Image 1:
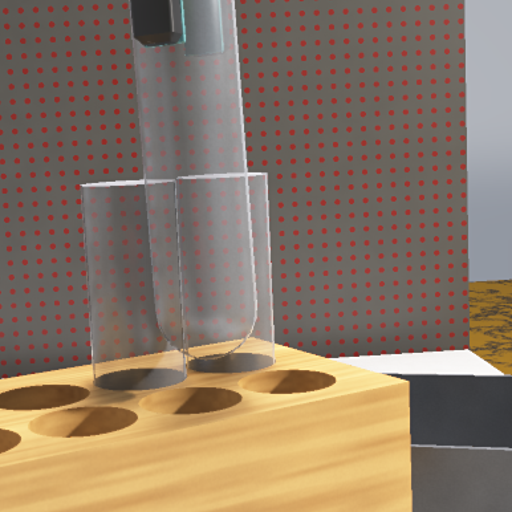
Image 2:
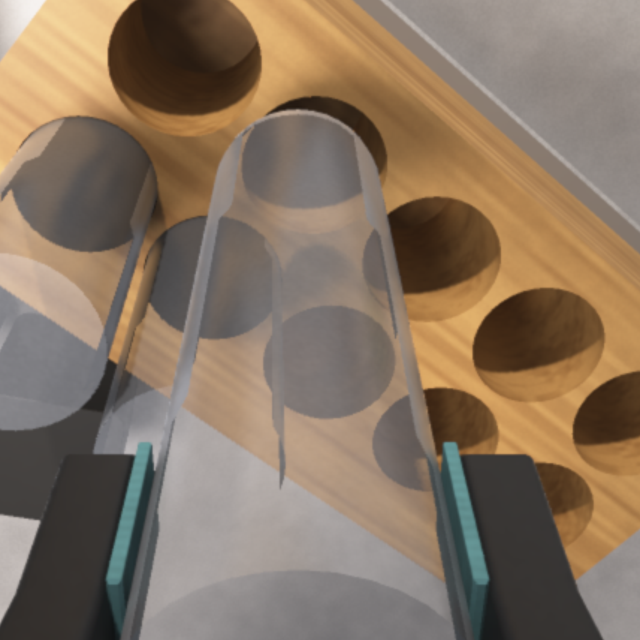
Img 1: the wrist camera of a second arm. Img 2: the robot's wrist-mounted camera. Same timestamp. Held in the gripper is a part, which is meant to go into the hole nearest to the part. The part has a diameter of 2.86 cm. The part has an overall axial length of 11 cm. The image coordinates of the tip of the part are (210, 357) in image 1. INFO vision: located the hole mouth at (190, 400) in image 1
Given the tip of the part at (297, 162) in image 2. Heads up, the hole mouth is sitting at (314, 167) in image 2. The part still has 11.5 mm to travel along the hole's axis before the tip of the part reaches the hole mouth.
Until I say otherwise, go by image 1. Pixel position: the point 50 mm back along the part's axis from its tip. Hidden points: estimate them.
(196, 180)

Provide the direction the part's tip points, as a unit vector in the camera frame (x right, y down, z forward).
[0.08, 0.99, 0.10]

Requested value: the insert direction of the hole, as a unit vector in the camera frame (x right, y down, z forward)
[0.05, 0.99, 0.14]

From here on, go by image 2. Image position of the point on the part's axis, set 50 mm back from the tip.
(297, 302)

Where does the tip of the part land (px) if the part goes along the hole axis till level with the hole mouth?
(295, 142)

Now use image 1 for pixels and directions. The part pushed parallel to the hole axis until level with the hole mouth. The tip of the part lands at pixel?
(212, 397)

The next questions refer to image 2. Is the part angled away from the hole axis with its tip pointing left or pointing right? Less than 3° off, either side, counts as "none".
none

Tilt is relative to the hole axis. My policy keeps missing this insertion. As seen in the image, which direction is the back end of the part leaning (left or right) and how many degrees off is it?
Left, 2 degrees

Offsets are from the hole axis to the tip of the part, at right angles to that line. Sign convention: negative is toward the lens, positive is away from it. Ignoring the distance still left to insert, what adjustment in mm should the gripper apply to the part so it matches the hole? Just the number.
6

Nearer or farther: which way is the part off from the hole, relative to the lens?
Nearer

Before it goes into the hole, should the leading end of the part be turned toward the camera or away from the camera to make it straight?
away

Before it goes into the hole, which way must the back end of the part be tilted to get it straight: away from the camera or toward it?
The back end must be tilted 2° toward the camera.
